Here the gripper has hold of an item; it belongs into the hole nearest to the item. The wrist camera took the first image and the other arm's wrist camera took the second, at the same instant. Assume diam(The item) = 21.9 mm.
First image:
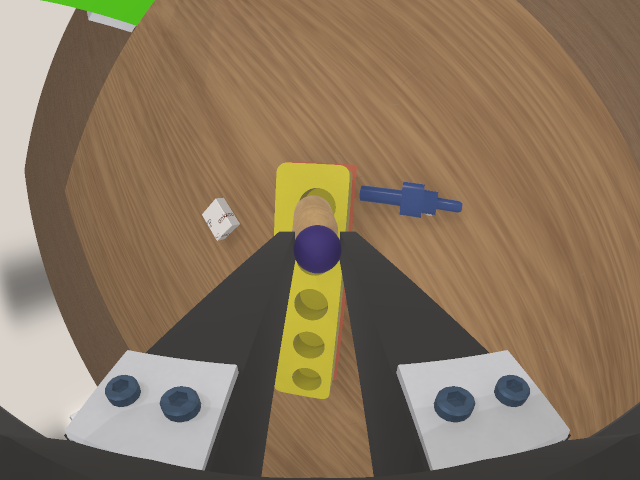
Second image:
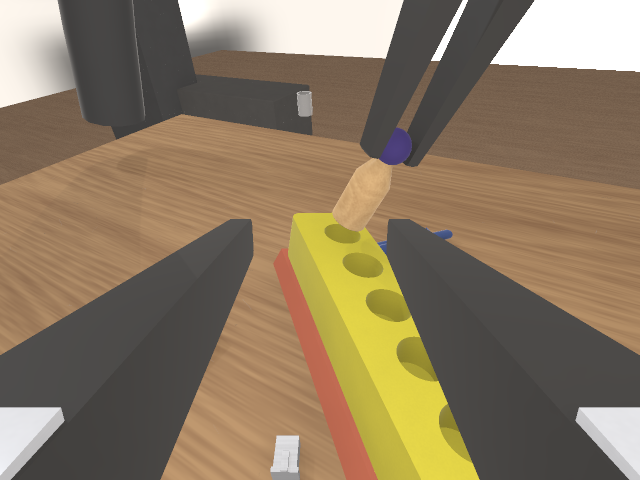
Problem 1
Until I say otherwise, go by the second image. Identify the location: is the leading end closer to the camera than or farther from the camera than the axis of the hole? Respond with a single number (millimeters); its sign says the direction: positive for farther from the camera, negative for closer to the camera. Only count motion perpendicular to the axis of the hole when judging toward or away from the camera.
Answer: -3

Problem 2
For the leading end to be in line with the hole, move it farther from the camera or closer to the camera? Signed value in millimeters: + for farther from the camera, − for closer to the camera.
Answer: 3

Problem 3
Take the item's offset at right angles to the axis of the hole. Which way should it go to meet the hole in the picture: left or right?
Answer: Left

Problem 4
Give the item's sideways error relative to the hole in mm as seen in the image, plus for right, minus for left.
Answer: +1 mm

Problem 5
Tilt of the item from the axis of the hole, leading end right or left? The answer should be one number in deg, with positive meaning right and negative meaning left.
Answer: -16.2

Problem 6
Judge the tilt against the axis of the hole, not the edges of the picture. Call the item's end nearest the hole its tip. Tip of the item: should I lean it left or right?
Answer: Right.

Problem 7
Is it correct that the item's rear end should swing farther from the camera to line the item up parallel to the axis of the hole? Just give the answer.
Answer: yes
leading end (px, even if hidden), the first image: (313, 213)
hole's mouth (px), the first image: (316, 206)
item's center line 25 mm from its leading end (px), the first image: (314, 227)
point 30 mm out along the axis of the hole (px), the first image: (306, 211)
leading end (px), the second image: (348, 219)
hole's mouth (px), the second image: (342, 233)
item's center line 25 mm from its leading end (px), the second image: (368, 186)
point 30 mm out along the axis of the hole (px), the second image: (352, 190)
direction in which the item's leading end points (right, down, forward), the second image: [-0.42, 0.72, 0.55]
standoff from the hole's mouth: 12 mm
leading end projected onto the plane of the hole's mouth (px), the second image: (344, 236)
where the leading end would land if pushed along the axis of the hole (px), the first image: (316, 211)
